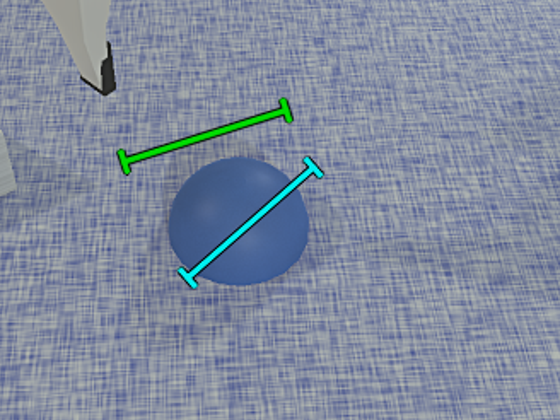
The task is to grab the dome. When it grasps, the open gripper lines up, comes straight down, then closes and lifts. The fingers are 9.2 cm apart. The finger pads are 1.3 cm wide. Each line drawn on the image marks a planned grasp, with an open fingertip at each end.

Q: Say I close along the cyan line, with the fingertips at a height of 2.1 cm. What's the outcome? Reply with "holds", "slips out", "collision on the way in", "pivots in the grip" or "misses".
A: slips out
